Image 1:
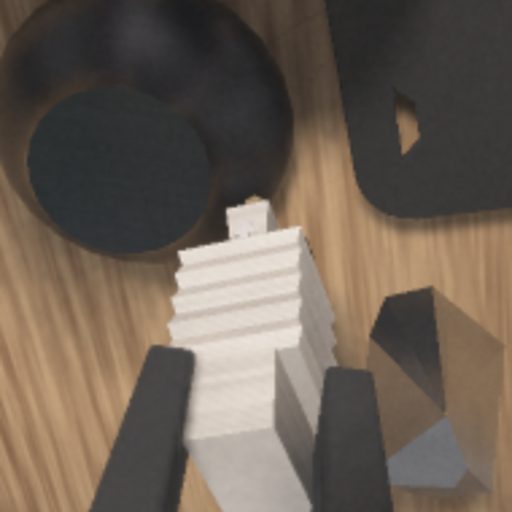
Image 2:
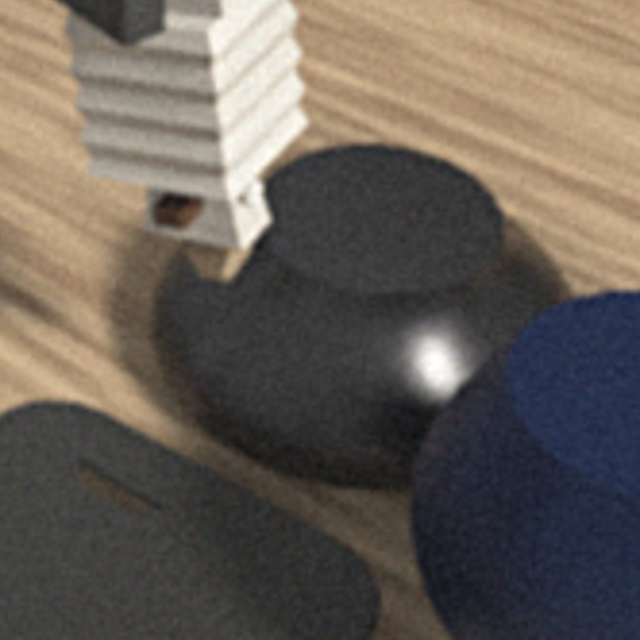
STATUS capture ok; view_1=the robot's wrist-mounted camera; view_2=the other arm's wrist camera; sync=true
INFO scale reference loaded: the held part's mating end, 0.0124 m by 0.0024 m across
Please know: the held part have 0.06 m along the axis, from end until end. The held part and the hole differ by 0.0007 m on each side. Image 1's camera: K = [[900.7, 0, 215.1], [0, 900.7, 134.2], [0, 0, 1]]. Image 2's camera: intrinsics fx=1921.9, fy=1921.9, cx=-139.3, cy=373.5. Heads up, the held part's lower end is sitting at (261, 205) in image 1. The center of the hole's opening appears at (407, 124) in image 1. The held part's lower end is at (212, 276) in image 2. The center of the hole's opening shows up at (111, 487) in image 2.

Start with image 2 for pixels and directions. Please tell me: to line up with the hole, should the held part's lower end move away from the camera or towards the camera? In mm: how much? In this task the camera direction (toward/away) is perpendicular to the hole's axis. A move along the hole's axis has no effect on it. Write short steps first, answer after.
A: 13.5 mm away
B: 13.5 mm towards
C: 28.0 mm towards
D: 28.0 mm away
Image 2: tip at (212, 276), hole at (111, 487)
Image 1: tip at (261, 205), hole at (407, 124)
Let g be the gap along the axis, d the offset away from image 2's camera, and s the offset to the right in image 2
s ≈ 12.8 mm
In image 2 it looks 31.6 mm out along the axis: 0.7 g + 0.72 d - 0.02 s = 31.6
In image 1 it looks -30.3 mm across the axis (right is positive): -0.84 d - 0.53 s = -30.3
Solving: g = 16.7 mm, d = 28.0 mm
Answer: C

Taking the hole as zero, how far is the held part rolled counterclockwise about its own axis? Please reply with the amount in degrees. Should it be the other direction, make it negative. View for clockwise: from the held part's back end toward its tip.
+6

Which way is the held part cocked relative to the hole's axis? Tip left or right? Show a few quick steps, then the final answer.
Tip at (212, 276)
30 mm back along its center line: (189, 97)
If it were straight, that would be at (226, 107)
The difference has a component of 36.6 px left
At about 7.38 px/mm, that's 36.6 / 7.38 = 5.0 mm
Its back end leans asin(5.0 / 30) = 10° that way, so its tip points right
Answer: right

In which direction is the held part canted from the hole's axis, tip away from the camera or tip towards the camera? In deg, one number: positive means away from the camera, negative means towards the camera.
-6
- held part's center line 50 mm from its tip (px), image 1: (253, 419)
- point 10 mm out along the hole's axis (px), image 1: (411, 145)
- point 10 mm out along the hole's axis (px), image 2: (113, 438)
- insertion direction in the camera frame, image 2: [0.06, 0.74, 0.67]
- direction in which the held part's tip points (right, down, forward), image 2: [0.21, 0.80, 0.56]
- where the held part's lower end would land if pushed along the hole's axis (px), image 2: (206, 363)
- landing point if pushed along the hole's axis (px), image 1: (267, 165)

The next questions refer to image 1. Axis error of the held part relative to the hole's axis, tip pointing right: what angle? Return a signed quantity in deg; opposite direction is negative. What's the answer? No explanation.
-2

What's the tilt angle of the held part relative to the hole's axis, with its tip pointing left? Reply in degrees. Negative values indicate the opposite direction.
+2

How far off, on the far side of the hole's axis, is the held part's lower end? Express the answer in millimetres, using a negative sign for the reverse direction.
+9.5

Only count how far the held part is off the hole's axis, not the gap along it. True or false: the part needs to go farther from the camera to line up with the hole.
False

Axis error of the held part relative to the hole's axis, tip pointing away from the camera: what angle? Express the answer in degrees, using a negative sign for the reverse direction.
-11

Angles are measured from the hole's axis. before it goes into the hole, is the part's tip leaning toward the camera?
yes
